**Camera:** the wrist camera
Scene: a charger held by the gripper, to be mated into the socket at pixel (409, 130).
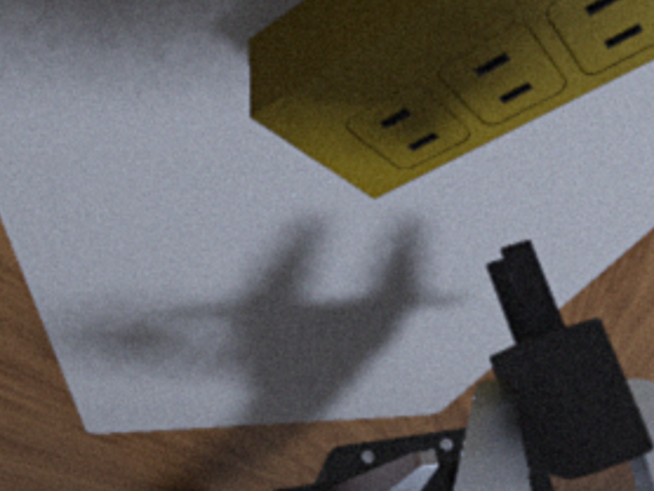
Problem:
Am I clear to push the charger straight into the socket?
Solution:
Not yet. Tilt the charger's back end 7.3° left and 16.2° closer to the camera, pivoting on its tip. Roll it 36.0° counterclockwise, as seen from its back end. Shift the charger 15.1 mm left and 6.8 mm farther from the camera. Then slide it straight in.
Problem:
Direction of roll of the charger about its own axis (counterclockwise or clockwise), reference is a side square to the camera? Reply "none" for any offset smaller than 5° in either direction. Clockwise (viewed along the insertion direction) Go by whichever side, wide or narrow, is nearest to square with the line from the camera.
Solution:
clockwise
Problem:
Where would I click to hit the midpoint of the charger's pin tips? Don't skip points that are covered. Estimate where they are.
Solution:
(506, 251)
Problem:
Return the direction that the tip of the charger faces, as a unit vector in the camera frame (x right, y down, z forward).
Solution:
[-0.30, -0.91, 0.29]
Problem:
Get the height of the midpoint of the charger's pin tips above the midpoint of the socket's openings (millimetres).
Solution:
42.1 mm
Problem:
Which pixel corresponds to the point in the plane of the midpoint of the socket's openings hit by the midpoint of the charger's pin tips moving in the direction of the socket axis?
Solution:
(466, 98)
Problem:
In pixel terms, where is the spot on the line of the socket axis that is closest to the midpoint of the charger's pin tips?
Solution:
(438, 280)
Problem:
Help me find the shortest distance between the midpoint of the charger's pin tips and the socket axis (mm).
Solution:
16.6 mm
